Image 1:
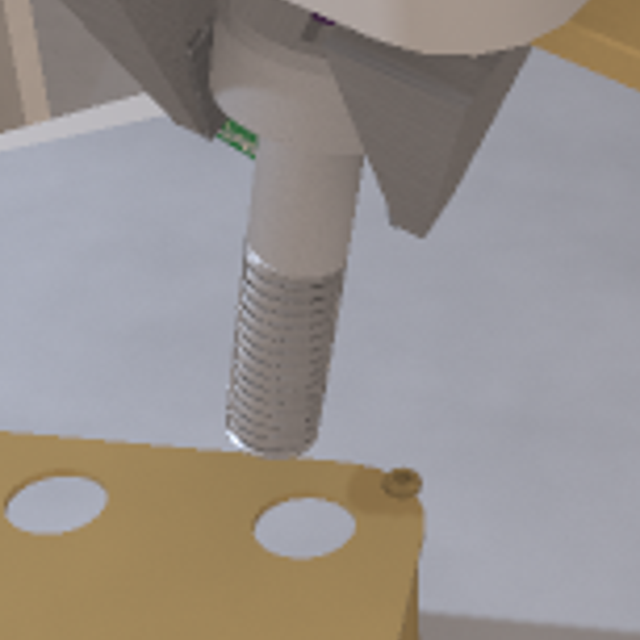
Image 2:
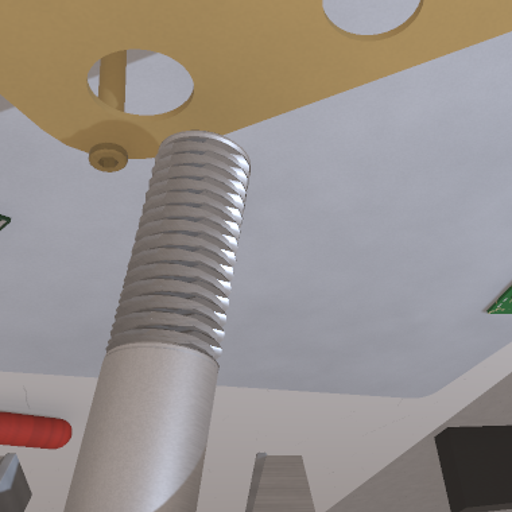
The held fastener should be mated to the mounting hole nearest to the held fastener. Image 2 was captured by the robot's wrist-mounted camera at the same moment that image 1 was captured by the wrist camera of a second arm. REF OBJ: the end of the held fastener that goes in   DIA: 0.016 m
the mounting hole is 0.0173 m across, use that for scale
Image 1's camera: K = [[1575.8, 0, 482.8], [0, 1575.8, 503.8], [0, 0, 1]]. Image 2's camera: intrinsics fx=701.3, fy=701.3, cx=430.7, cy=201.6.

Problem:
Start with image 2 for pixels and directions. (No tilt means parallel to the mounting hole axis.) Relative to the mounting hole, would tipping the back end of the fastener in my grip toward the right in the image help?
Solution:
Yes
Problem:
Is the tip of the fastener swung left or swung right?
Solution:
It's swung right.
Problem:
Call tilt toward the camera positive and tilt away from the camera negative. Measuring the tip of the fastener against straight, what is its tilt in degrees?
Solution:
+3.2°
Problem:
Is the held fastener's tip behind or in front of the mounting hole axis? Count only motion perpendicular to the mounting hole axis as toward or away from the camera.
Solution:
behind
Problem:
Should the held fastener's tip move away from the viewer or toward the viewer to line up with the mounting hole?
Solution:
toward
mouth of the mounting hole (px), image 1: (304,523)
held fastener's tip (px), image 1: (271,430)
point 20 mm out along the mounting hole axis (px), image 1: (297,429)
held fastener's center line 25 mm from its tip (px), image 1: (288,313)
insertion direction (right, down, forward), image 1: [-0.01, 0.76, 0.64]
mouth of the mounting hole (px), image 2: (141,87)
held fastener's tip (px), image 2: (205,157)
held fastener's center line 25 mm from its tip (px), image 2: (179,285)
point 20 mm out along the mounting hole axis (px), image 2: (140,176)
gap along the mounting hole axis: 13 mm
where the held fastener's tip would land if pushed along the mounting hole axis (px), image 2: (203,105)
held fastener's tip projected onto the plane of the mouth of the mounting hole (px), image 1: (276,487)
